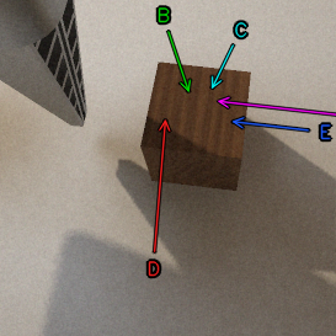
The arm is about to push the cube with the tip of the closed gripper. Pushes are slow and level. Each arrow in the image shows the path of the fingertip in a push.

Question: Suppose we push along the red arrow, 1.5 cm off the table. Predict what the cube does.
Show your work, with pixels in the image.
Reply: The push goes from [154, 251] to [165, 120].
In the image, it goes mostly up.
The center of mass is at [199, 129].
The push's line passes left of the center of mass.
Pushing up, left of the center of mass, turns it clockwise.
Answer: It slides, and turns clockwise by about 50° (seen from above).
